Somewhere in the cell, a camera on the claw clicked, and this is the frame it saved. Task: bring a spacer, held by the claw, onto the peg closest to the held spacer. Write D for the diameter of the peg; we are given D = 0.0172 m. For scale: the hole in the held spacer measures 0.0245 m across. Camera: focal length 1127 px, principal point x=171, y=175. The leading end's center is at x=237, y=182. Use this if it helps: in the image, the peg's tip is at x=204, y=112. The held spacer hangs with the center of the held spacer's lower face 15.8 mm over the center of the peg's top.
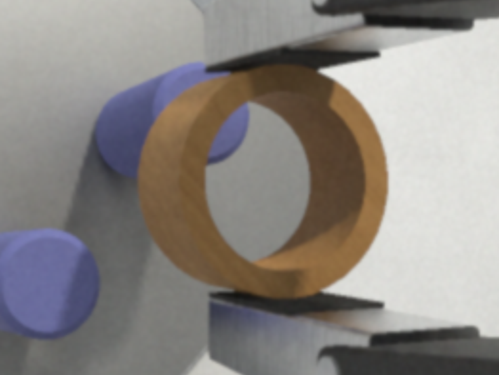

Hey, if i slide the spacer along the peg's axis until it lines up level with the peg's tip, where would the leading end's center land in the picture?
x=197, y=188

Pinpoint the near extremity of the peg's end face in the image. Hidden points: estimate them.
x=164, y=121

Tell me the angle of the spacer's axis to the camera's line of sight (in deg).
25°

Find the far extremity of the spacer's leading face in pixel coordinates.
x=328, y=159

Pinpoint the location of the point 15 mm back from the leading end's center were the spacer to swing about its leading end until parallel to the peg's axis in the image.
x=282, y=175

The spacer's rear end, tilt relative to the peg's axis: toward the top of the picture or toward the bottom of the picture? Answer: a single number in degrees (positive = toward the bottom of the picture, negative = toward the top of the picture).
3

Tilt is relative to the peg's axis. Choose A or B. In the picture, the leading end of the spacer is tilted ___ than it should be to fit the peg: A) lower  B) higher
B

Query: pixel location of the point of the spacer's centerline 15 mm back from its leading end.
x=283, y=181

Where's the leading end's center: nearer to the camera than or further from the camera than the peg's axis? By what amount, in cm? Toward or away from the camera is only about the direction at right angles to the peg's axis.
Nearer, 0.4 cm

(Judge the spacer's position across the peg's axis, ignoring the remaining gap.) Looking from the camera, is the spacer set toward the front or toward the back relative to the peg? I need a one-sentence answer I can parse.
It is set toward the front.
